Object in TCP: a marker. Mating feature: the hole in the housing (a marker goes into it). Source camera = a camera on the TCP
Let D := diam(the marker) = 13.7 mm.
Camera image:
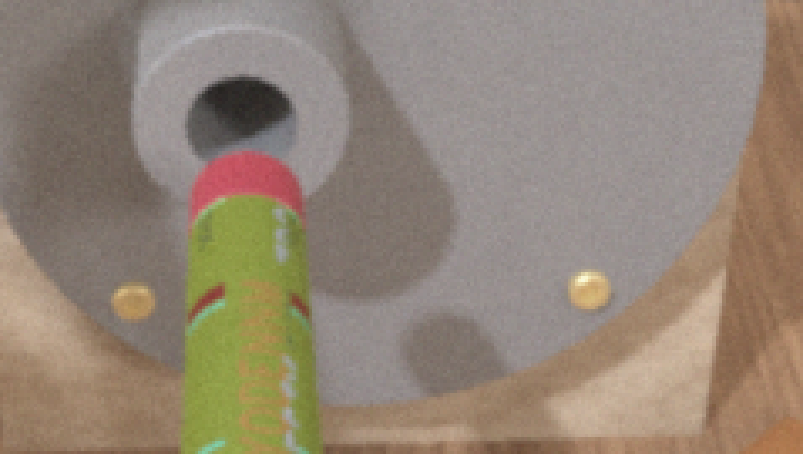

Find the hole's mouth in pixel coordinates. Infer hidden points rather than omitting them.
(241, 126)
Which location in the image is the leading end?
(246, 196)
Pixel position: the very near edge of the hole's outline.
(240, 76)
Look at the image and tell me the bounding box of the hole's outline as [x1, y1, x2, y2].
[185, 76, 297, 174]
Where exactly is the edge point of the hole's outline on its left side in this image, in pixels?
(185, 127)
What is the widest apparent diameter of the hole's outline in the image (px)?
112 px
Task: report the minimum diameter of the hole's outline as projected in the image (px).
98 px
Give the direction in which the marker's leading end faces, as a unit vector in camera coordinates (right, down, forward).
[0.00, -0.51, 0.86]
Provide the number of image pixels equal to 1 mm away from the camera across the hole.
6.8
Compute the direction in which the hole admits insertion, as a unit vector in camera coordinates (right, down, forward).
[0.00, -0.51, 0.86]
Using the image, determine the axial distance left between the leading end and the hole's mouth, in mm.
17.7 mm
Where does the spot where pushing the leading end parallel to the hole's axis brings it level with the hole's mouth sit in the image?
(244, 126)
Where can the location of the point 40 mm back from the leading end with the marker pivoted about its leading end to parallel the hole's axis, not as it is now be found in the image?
(252, 403)
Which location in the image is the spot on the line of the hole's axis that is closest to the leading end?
(243, 197)
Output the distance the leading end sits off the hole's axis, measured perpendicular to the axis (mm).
0.4 mm
